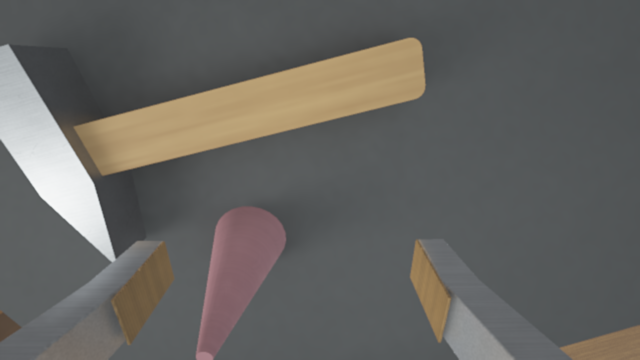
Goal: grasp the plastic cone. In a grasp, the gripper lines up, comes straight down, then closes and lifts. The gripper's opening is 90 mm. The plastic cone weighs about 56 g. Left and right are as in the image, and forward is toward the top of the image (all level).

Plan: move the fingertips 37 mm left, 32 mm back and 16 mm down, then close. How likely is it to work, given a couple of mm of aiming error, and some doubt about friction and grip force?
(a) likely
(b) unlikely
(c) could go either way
c

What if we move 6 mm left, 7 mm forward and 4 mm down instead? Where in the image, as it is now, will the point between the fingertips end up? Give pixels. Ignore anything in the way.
[276, 236]

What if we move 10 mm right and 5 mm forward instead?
[318, 248]

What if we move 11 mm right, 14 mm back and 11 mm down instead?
[321, 268]

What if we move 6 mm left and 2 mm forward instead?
[275, 255]

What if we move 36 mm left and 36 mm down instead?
[225, 212]

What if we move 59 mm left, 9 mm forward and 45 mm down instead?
[181, 188]
